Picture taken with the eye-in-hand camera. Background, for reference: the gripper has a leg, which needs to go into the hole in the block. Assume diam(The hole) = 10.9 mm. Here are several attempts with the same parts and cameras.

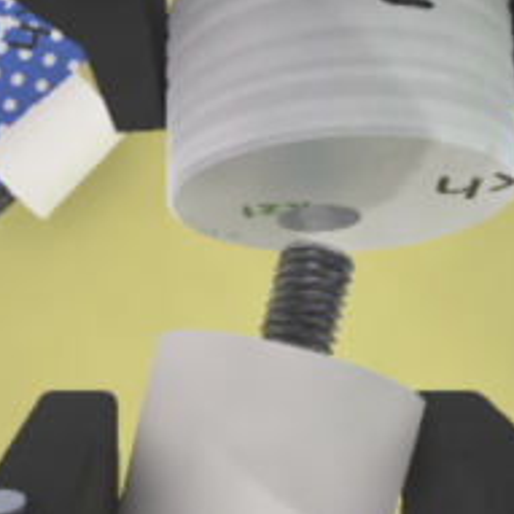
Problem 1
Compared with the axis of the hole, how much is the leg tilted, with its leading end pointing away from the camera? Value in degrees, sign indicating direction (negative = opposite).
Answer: 3.9
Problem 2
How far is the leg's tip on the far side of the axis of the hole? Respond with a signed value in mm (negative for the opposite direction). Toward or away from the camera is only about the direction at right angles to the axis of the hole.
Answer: -0.1
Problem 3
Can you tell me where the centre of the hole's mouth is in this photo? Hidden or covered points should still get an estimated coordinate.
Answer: (318, 219)
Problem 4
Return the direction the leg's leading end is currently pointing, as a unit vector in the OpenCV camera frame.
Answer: [0.26, -0.94, 0.20]
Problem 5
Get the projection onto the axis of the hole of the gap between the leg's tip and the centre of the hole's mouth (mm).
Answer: 4.9

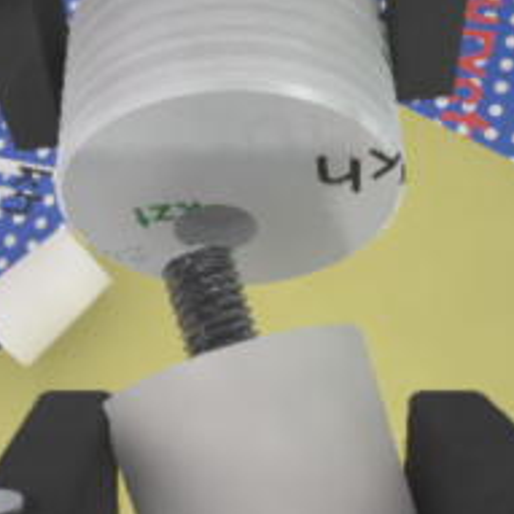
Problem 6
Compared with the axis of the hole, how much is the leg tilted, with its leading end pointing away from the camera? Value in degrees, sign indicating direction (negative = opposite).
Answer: -11.5
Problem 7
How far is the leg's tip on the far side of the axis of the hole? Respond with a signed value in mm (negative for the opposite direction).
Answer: 1.5
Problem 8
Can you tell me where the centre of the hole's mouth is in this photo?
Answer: (215, 229)
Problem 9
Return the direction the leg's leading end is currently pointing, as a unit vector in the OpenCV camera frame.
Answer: [-0.29, -0.93, 0.23]
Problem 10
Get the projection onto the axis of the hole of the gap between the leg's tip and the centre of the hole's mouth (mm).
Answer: 3.3

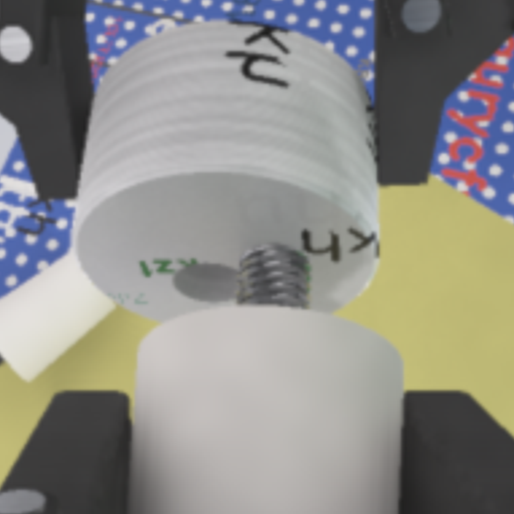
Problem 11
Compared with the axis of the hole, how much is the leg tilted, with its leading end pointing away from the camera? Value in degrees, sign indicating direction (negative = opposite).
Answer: -0.5
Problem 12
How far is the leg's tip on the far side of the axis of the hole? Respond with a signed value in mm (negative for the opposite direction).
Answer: -7.0
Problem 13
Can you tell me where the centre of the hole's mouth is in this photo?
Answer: (210, 283)
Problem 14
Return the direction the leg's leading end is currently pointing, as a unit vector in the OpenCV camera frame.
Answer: [0.09, -0.89, 0.44]
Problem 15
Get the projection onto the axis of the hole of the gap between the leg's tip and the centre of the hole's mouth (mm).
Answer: 0.3

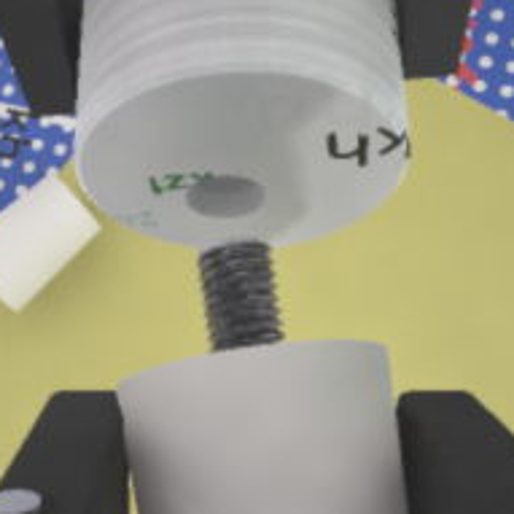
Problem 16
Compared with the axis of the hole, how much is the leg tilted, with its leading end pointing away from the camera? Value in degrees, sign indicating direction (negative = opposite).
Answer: -9.1
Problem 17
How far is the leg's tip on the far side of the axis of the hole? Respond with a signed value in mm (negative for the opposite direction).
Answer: -1.8
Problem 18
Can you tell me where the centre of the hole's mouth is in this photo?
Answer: (225, 197)
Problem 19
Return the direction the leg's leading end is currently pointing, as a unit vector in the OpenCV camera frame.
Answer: [-0.13, -0.97, 0.21]
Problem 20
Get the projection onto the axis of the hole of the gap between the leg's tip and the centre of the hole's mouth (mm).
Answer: 8.7
